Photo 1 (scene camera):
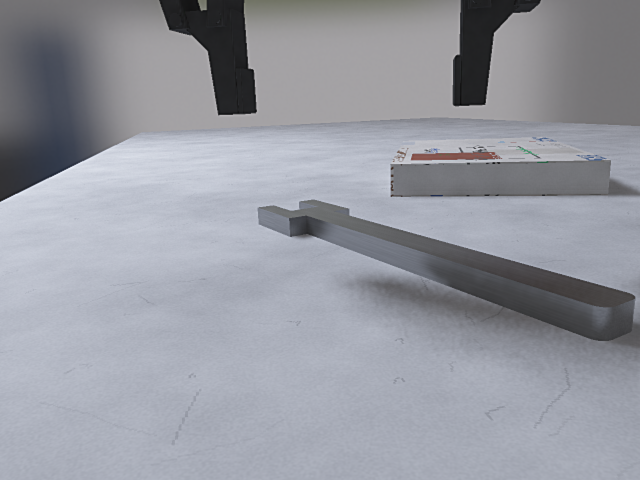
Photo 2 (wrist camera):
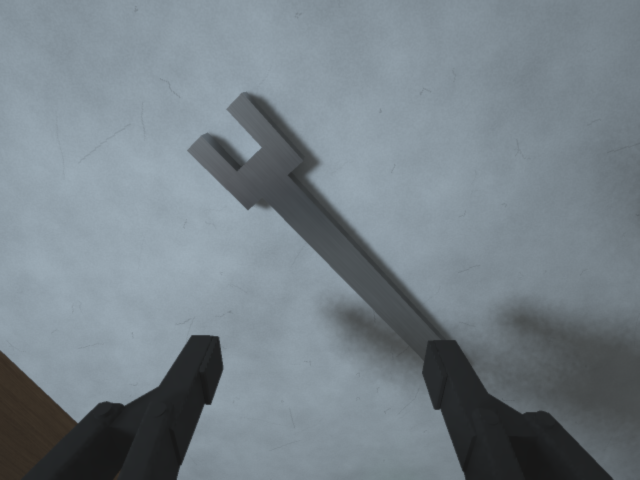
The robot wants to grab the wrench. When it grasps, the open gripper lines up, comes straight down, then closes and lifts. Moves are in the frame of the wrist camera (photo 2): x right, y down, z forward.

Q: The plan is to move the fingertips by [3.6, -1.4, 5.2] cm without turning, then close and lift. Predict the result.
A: It's held firmly, and lifts cleanly.

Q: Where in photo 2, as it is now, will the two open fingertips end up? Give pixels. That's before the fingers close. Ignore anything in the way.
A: [317, 294] and [462, 296]

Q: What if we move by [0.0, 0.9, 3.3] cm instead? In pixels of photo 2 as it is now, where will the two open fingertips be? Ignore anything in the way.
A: [241, 348] and [403, 351]

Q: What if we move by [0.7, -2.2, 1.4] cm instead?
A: [249, 288] and [431, 292]

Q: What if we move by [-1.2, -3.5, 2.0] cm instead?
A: [207, 256] and [381, 260]
